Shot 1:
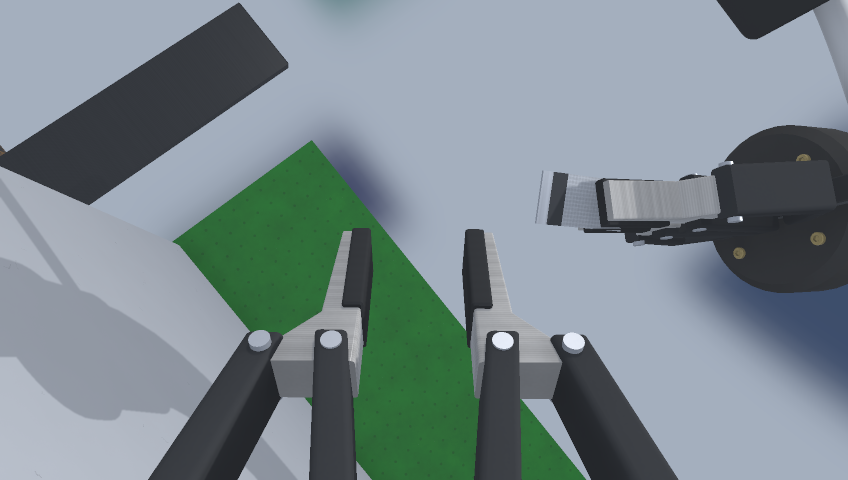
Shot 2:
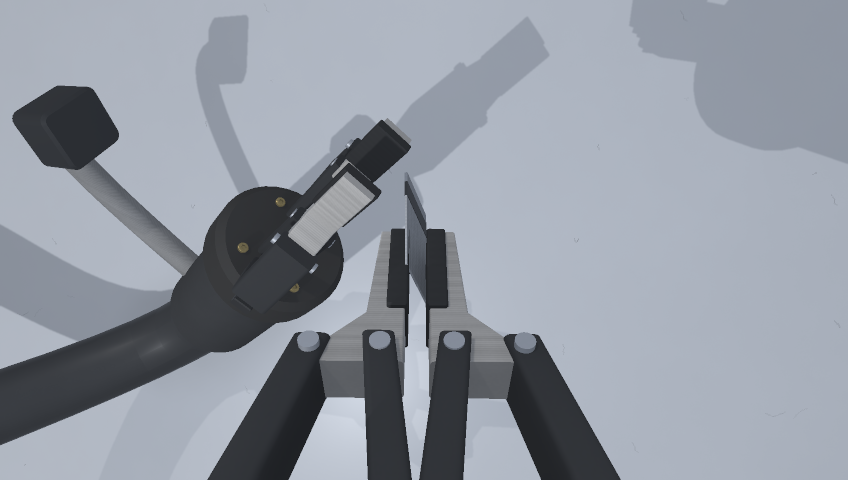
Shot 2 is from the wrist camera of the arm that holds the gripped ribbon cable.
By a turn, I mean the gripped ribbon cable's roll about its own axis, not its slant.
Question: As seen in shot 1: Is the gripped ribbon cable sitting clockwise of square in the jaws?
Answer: yes

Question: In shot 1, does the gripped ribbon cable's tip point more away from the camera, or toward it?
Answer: toward

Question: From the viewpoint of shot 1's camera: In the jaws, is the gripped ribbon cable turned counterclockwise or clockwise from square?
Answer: clockwise
